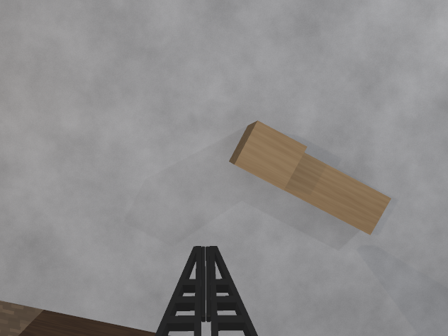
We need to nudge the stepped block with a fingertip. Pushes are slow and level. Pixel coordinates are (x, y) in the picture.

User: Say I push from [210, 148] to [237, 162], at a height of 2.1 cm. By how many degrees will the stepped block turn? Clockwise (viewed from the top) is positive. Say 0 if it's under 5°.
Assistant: 0
